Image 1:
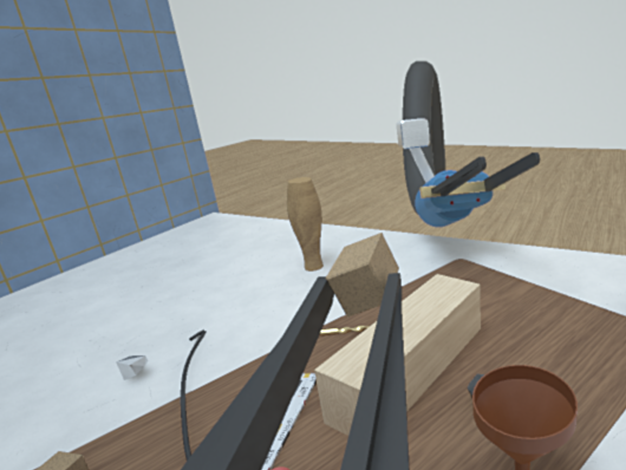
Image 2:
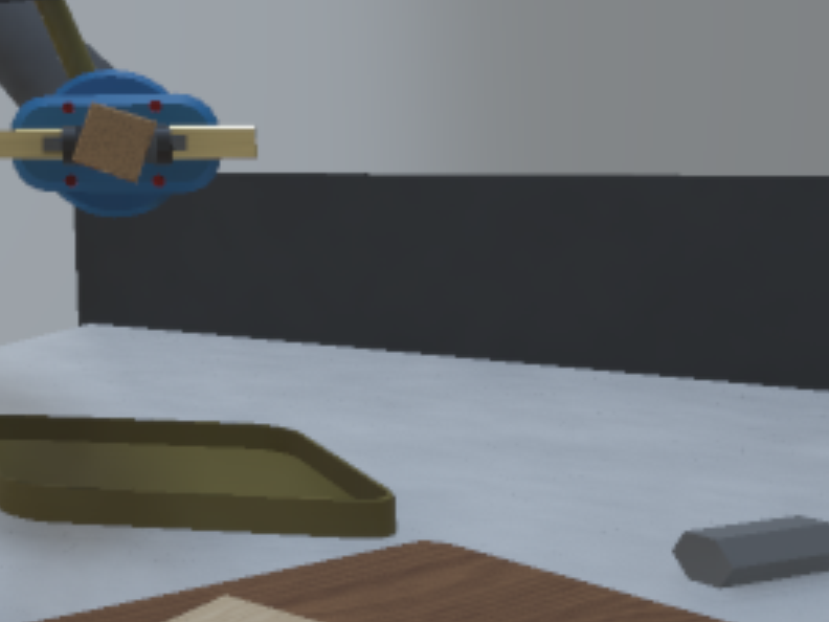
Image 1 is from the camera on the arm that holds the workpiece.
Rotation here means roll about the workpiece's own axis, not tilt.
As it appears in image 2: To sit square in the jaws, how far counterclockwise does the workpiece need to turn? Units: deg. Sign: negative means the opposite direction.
20
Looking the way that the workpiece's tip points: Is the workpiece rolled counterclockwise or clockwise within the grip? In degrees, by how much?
counterclockwise, 20°
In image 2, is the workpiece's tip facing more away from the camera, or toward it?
toward
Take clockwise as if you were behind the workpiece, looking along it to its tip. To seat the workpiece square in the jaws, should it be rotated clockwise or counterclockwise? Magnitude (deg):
clockwise, 20°
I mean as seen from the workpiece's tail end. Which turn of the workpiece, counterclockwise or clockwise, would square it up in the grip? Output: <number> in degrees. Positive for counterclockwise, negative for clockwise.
-20
